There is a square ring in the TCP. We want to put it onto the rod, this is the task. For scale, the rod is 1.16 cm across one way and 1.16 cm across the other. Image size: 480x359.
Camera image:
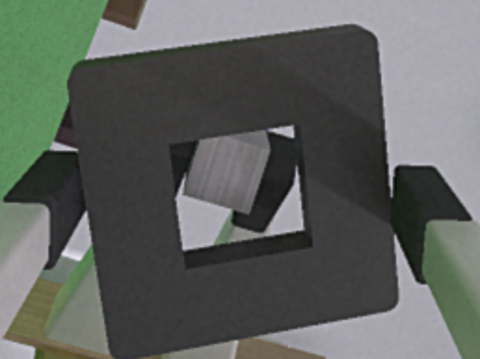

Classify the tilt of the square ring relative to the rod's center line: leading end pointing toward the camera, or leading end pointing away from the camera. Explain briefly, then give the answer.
Leading end at (237, 181)
10 mm back along its center line: (245, 204)
If it were straight, that would be at (238, 202)
The difference has a component of 2.5 px away from the camera
At about 6.48 px/mm, that's 2.5 / 6.48 = 0.4 mm
Its back end leans asin(0.4 / 10) = 2° that way, so its leading end points toward the camera
Final answer: Toward
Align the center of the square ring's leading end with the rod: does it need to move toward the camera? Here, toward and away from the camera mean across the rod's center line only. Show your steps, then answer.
Leading end at (237, 181), rod at (226, 172)
Gap along the axis ≈ 3.4 mm
Pushed straight on, it lands at (236, 175)
Its miss has a component of 3.6 px away from the camera
Scale that way ≈ 5.86 px/mm
Offset = 3.6 / 5.86 = 0.6 mm
Final answer: Yes
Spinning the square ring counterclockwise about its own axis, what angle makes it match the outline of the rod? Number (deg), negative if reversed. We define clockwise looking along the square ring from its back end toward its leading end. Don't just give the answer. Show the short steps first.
Across its leading end, its midline runs from (91, 205) to (376, 159)
Matched to the rod, that would run from (95, 145) to (368, 216)
So it's rolled about 24° counterclockwise
Final answer: -24
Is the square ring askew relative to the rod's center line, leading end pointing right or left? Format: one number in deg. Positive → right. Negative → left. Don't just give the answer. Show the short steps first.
Leading end at (237, 181)
10 mm back along its center line: (245, 204)
If it were straight, that would be at (238, 202)
The difference has a component of 7.0 px right
At about 6.73 px/mm, that's 7.0 / 6.73 = 1.0 mm
Its back end leans asin(1.0 / 10) = 6° that way, so its leading end points left
Final answer: -6
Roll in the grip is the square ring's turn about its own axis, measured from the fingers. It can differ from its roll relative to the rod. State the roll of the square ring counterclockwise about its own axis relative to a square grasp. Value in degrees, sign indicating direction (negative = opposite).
+9
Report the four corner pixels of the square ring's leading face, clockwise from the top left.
(68, 61), (364, 21), (387, 289), (112, 339)
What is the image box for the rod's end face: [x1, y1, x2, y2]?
[182, 129, 270, 214]
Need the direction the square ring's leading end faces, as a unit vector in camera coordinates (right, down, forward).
[-0.16, -0.16, 0.97]
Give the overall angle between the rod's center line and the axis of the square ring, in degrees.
6°
